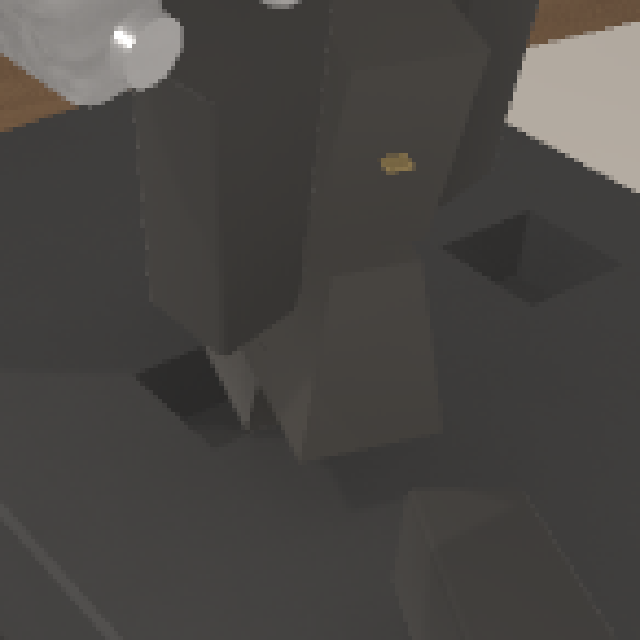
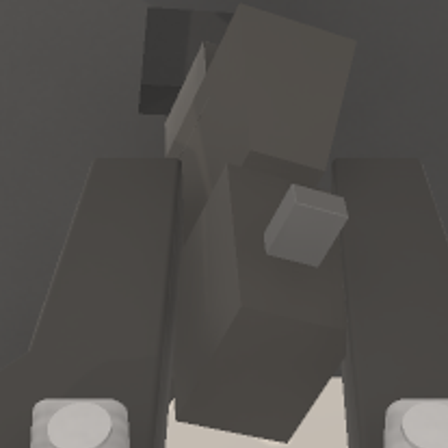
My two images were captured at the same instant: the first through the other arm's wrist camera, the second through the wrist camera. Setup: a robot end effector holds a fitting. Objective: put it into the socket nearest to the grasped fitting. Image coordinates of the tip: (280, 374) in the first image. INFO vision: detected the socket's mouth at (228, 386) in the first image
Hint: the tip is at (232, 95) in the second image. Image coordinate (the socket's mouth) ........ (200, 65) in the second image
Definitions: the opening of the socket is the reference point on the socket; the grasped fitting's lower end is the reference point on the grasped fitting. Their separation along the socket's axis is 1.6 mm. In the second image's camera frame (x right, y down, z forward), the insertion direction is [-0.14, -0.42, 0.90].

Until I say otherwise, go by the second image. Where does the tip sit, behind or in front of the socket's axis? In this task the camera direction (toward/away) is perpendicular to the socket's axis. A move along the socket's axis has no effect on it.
behind
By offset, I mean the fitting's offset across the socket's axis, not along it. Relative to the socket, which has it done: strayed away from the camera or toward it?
away
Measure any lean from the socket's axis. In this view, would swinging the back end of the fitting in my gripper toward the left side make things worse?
Yes
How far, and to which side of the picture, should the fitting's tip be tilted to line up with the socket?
5° to the left
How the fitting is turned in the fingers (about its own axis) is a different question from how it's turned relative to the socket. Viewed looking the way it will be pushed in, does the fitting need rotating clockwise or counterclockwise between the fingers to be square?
counterclockwise
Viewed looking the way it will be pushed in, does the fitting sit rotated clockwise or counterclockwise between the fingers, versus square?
clockwise
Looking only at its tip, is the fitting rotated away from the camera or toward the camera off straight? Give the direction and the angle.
Toward the camera, 10°
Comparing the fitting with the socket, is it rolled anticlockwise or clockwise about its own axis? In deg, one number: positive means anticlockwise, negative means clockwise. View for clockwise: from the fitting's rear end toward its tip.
-15
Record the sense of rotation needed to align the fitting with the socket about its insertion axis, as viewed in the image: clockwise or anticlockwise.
anticlockwise
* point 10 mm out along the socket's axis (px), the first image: (233, 302)
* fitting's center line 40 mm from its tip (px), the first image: (371, 21)
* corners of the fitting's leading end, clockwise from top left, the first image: (202, 342), (312, 321), (361, 408), (246, 432)
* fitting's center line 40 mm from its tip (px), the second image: (263, 362)
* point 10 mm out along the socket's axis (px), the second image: (208, 101)
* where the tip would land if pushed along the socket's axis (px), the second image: (231, 89)
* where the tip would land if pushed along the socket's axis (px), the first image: (279, 388)
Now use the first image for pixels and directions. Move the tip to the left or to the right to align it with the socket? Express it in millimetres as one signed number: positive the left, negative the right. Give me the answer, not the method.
4.9
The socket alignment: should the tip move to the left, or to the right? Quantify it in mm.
left, 4.9 mm
